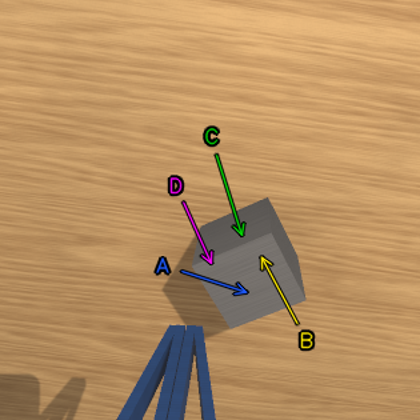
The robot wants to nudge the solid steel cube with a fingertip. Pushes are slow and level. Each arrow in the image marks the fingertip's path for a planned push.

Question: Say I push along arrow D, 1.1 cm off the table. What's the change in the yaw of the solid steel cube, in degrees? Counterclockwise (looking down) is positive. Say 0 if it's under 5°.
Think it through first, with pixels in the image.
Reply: The push goes from (183, 202) to (211, 263).
In the image, it goes mostly down.
The center of mass is at (249, 260). Projected to the push's height, it's at (249, 253).
The push's line passes left of the center of mass.
Pushing down, left of the center of mass, turns it counterclockwise.
Answer: 34
